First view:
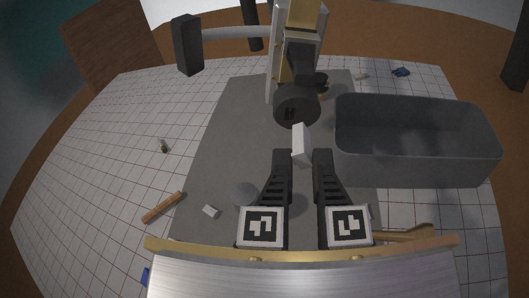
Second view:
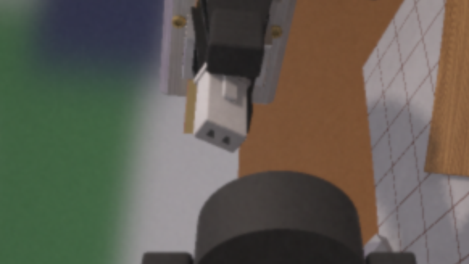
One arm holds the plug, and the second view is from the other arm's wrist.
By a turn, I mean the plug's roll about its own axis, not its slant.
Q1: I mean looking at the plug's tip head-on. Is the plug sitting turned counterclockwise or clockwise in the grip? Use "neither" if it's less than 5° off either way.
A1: Clockwise
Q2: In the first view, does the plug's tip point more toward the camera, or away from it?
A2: Away
